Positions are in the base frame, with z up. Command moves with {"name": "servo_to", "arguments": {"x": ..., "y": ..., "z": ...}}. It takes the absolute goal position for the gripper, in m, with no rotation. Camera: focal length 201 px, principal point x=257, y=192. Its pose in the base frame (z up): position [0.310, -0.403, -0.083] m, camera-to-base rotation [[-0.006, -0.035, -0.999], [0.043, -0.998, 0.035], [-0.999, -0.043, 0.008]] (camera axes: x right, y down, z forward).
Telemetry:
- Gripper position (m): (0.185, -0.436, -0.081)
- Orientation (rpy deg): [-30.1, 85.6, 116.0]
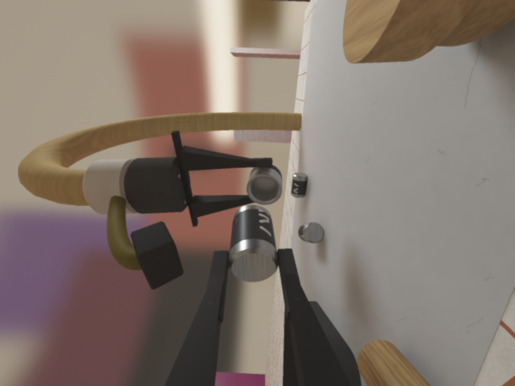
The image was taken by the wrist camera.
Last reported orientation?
[-30.1, 85.6, 116.0]
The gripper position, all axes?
(0.185, -0.436, -0.081)
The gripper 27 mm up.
{"name": "servo_to", "arguments": {"x": 0.185, "y": -0.436, "z": -0.054}}
